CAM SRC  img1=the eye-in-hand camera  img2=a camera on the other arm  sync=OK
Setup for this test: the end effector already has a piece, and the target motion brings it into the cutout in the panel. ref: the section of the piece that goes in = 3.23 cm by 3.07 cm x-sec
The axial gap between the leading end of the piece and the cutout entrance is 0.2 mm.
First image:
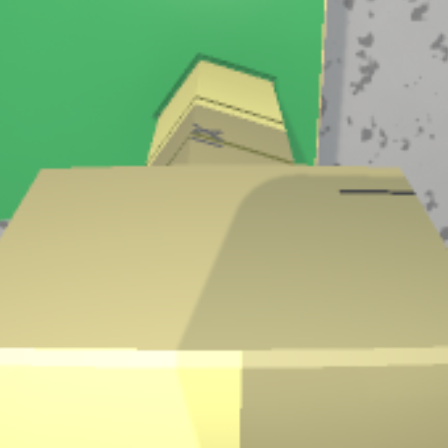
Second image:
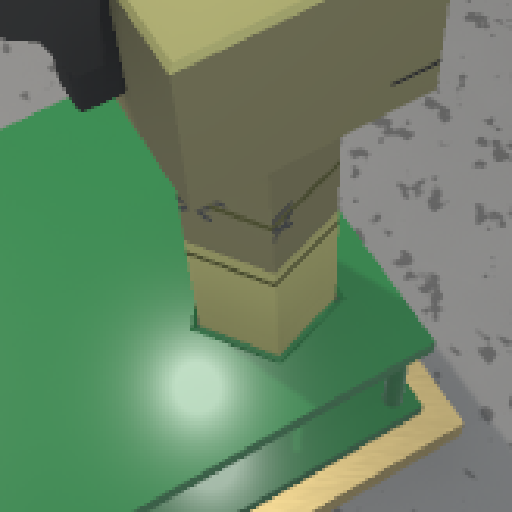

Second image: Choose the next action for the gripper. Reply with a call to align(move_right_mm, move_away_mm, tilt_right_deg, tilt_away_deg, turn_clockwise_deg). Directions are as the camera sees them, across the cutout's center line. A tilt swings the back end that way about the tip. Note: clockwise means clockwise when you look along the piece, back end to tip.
align(0.0, -0.1, 0, 0, 0)
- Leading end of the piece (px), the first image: (220, 116)
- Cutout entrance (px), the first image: (220, 116)
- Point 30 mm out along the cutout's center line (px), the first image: (221, 159)
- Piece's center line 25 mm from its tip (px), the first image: (220, 151)
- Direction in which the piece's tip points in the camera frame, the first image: [0.01, -0.58, 0.81]
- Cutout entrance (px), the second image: (263, 291)
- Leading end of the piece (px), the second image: (262, 291)
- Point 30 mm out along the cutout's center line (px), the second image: (258, 224)
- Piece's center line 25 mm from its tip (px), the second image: (258, 235)
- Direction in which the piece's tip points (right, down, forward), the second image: [0.03, 0.49, 0.87]
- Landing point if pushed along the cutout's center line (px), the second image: (262, 291)
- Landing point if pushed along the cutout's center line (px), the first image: (220, 116)
